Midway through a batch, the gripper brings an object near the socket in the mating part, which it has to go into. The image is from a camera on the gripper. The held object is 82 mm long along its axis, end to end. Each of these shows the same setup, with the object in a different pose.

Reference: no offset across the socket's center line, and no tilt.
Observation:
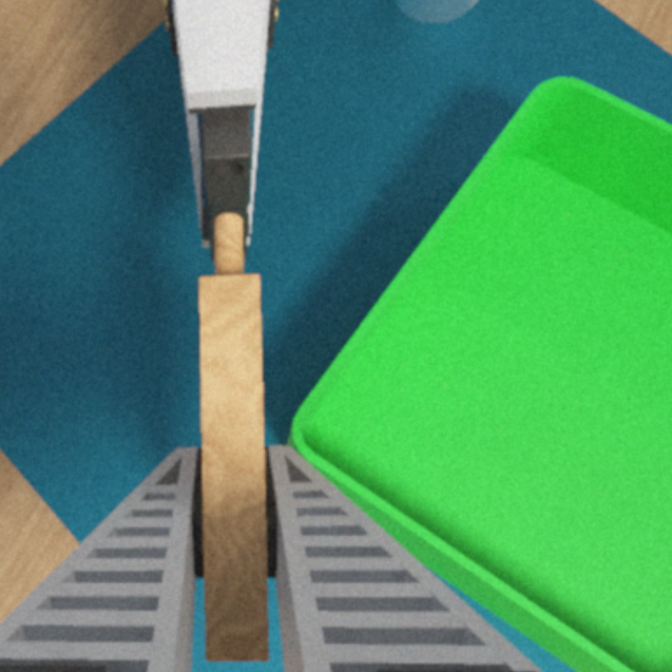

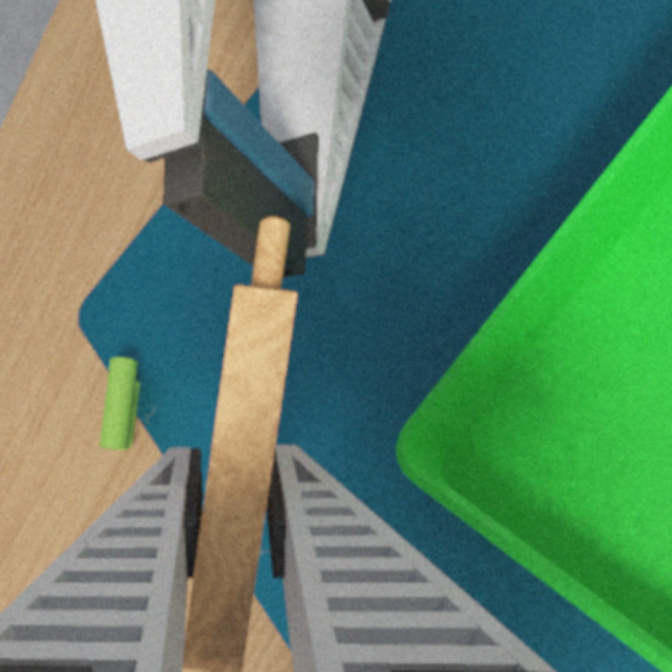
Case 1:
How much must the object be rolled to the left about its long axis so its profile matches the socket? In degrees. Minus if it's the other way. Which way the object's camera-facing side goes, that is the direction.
29

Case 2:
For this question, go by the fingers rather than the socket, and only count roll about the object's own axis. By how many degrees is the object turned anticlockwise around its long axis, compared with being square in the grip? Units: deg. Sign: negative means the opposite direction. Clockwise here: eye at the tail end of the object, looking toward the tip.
1
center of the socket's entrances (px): x=242, y=243
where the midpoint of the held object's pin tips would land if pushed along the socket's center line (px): x=270, y=238

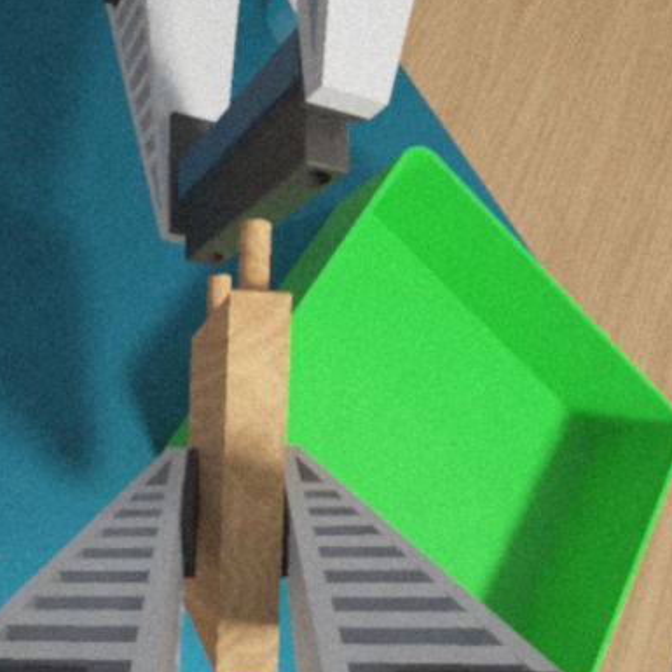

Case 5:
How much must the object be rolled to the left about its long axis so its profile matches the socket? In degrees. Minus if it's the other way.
-18

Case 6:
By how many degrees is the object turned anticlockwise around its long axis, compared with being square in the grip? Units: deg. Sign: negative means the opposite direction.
-10
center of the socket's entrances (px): x=254, y=223
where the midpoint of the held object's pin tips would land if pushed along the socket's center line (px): x=235, y=238

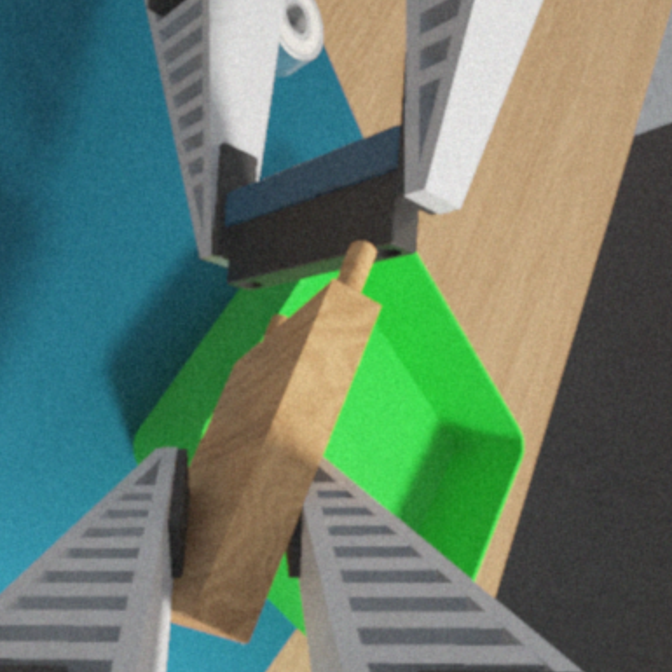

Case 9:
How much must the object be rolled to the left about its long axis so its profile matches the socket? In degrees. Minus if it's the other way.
-26

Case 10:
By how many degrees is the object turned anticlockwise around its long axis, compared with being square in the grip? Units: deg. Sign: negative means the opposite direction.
-22
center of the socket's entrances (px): x=311, y=270
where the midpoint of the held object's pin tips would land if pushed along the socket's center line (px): x=319, y=268

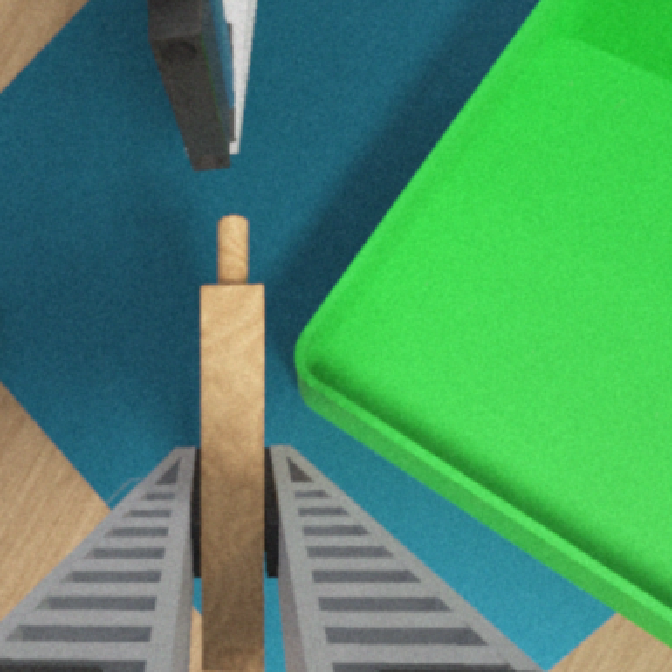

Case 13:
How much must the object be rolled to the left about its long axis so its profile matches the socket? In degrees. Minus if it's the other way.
5

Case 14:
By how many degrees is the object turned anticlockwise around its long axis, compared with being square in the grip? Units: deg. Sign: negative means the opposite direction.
1
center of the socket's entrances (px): x=196, y=115
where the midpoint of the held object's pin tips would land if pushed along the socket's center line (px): x=230, y=139

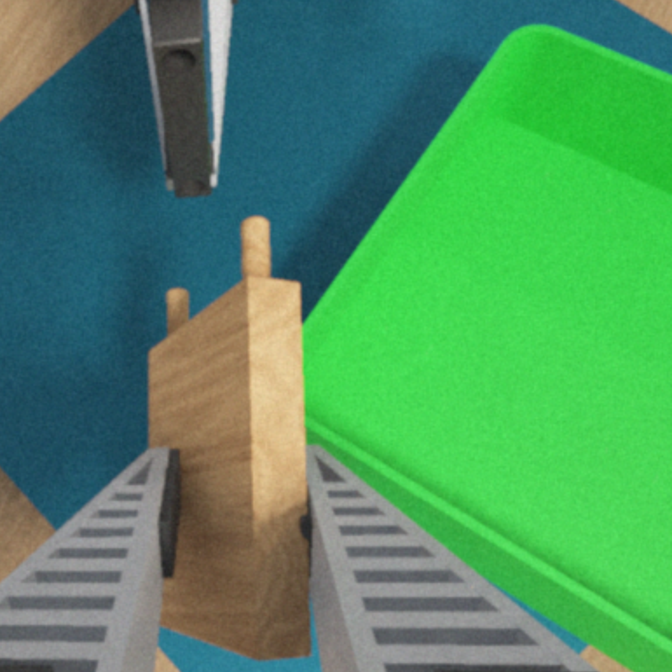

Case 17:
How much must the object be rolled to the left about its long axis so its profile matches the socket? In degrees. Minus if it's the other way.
27

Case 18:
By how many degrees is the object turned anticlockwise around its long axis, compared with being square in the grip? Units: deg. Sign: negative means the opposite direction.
-27
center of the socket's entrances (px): x=186, y=133
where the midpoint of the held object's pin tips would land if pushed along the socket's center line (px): x=207, y=168

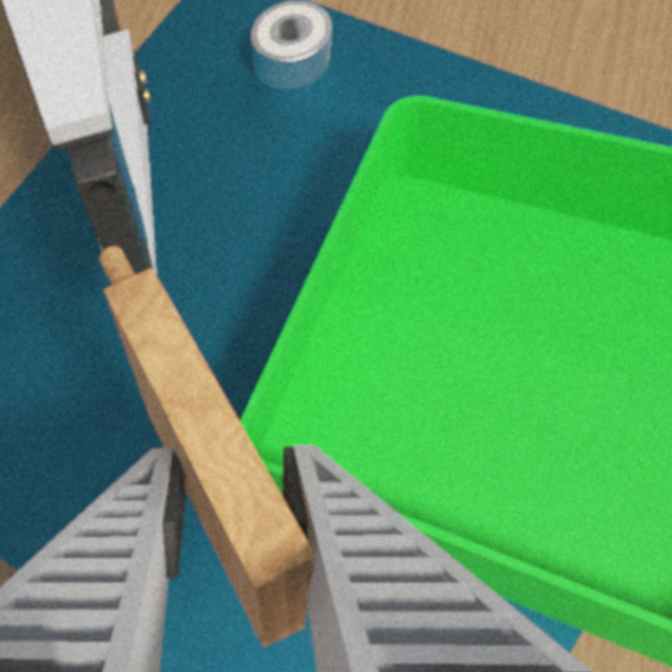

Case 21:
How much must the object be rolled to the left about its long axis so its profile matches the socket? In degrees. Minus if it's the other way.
2

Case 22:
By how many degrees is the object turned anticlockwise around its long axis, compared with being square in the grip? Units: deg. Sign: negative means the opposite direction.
4
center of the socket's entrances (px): x=120, y=243
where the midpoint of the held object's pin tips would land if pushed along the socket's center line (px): x=117, y=258
